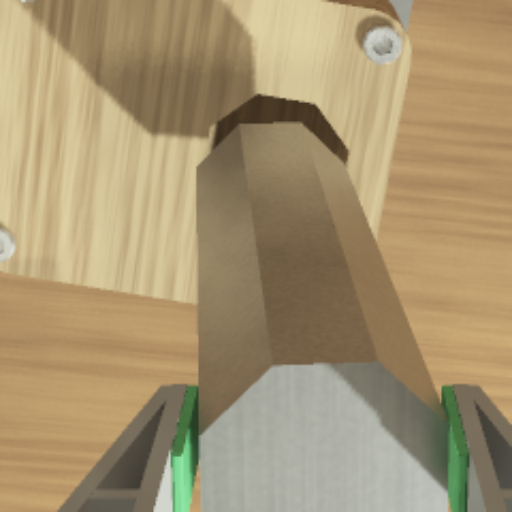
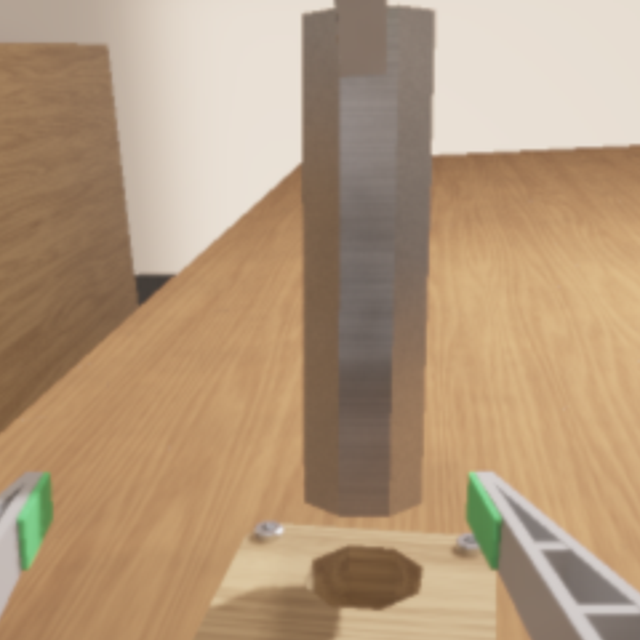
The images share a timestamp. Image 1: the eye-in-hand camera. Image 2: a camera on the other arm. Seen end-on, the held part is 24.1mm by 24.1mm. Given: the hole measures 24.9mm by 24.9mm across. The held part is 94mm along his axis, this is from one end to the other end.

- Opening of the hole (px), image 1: (275, 166)
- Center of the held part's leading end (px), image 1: (271, 195)
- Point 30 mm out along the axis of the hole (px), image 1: (268, 210)
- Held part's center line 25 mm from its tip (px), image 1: (280, 244)
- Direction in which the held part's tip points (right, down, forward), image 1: [-0.09, -0.32, 0.94]
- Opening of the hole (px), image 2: (363, 575)
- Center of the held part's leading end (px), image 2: (361, 494)
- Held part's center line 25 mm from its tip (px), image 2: (362, 379)
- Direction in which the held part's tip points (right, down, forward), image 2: [0.02, 0.97, 0.24]
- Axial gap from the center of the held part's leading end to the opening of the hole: 19.8 mm
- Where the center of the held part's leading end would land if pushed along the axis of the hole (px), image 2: (364, 575)
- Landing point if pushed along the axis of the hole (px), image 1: (274, 167)
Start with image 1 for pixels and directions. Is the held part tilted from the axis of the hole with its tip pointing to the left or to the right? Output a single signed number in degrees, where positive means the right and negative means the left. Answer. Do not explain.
-5
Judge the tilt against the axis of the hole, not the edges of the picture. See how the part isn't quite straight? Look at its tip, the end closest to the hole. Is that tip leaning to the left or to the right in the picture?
Left
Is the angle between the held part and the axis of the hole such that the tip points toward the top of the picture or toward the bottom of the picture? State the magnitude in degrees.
2° up
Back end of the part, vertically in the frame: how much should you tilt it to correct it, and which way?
2°, up
